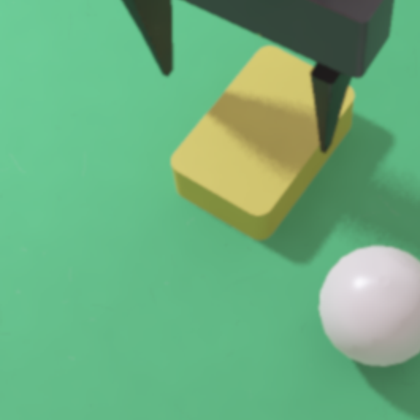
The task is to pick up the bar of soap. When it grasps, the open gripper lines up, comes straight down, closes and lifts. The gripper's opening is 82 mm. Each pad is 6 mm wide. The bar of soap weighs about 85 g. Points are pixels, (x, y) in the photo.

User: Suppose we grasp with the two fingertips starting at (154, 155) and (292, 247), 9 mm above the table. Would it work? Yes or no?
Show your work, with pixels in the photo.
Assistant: Way in: clear.
The fingers overlap it by 16 mm from their tips.
Width at the pads: 53 mm
Once gripped, the pads press on it head-on.
Weight: about 85 g
Center of mass: (264, 141), 36 mm horizontally from the middle of where it's gripped
The pads can hold that.
Answer: Yes
